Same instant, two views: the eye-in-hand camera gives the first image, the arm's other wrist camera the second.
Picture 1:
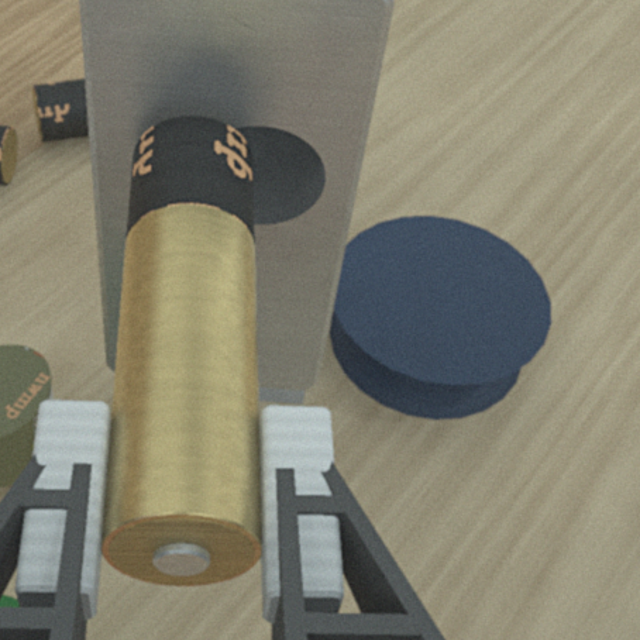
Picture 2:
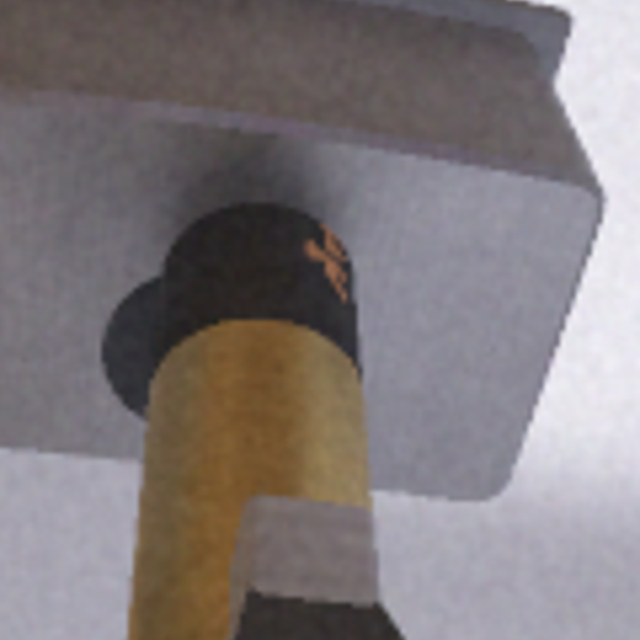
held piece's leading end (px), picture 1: (192, 161)
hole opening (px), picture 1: (258, 177)
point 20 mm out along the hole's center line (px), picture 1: (252, 273)
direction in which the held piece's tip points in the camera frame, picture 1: [0.00, -0.78, 0.62]
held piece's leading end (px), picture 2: (257, 281)
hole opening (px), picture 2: (204, 355)
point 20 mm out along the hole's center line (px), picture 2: (199, 481)
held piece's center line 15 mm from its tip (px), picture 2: (256, 379)
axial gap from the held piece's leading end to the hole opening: 1.5 mm
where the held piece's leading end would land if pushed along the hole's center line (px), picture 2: (257, 273)
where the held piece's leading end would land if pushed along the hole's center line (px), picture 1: (193, 154)
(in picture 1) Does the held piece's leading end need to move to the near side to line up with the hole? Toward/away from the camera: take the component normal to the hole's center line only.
no
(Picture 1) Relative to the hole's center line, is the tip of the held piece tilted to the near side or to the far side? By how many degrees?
0°
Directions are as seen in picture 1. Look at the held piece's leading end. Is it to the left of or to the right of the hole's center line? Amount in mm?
left, 10.3 mm
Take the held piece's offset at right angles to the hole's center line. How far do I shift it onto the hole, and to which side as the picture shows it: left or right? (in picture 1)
10.3 mm to the right
